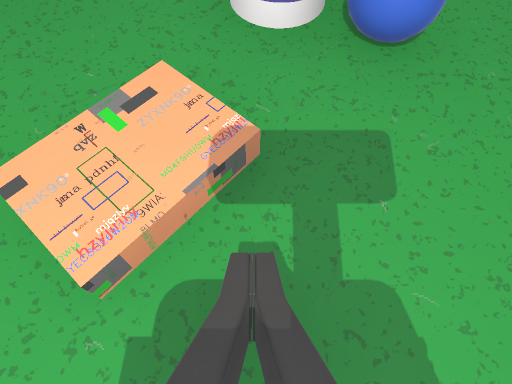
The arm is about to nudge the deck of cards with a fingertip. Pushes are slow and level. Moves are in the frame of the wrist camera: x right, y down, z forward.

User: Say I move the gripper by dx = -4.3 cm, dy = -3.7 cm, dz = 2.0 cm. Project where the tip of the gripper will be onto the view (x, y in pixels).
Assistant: [143, 169]

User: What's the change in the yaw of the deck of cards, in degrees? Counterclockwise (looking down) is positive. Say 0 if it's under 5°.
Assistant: 0
